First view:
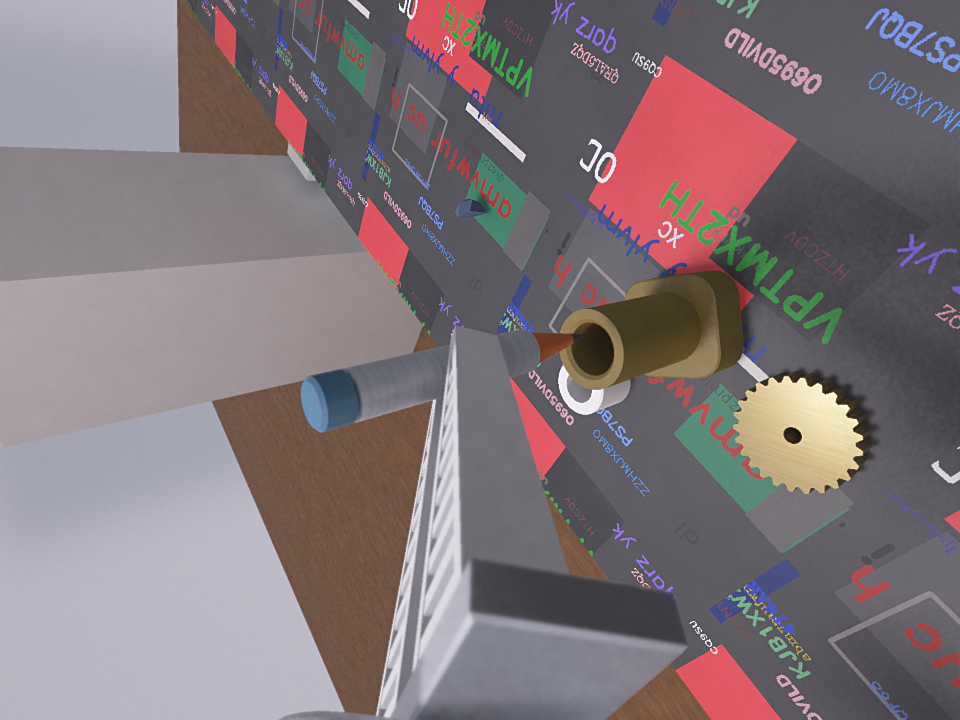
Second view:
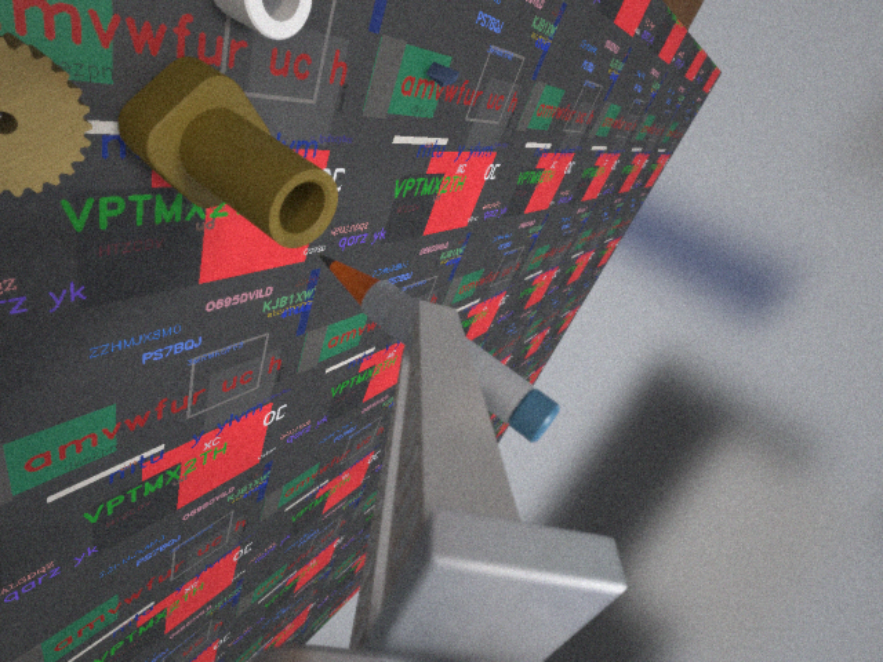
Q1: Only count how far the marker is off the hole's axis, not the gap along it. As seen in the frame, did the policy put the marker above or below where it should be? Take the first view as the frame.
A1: Above
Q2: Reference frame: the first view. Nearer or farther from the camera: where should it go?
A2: farther
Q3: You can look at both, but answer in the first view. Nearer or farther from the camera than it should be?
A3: nearer
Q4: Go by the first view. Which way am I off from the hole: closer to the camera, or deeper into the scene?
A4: Closer to the camera.
